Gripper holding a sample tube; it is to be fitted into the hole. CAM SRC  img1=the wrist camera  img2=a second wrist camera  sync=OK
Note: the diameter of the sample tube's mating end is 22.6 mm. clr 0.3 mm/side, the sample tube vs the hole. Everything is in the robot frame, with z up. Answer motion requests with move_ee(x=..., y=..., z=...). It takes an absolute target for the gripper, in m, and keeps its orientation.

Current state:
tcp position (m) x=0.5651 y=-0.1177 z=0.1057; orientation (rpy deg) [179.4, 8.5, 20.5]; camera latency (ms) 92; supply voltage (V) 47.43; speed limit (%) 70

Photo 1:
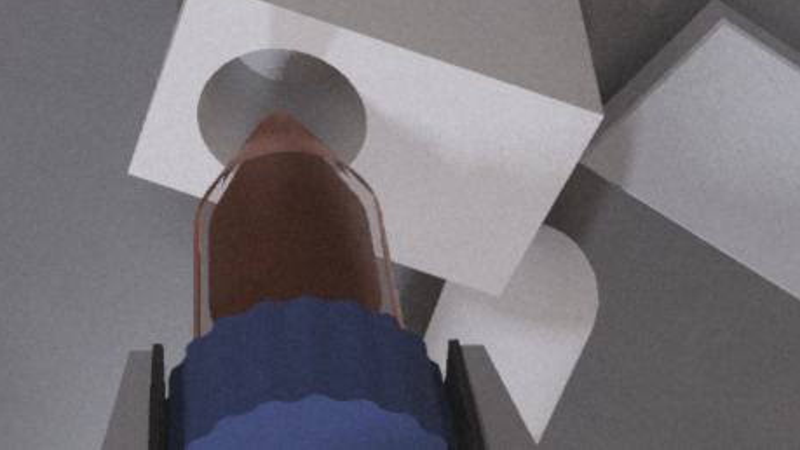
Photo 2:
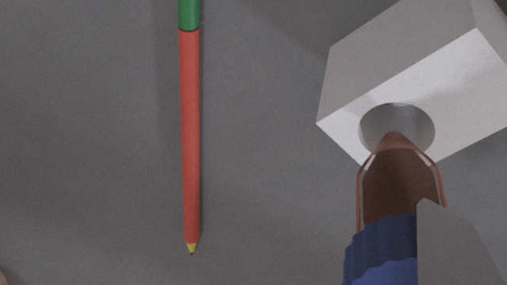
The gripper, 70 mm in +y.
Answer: move_ee(x=0.5651, y=-0.0477, z=0.1057)
